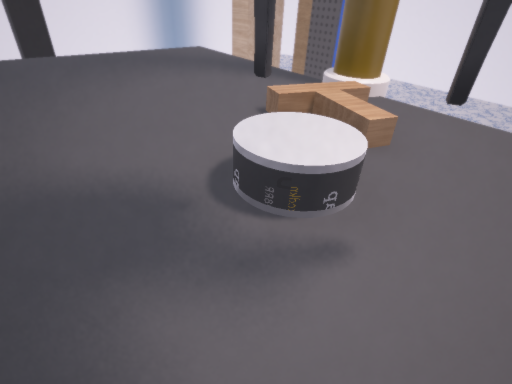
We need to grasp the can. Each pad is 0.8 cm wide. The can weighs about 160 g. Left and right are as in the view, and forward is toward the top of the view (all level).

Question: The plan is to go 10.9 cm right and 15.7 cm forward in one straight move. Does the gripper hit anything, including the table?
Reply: No.
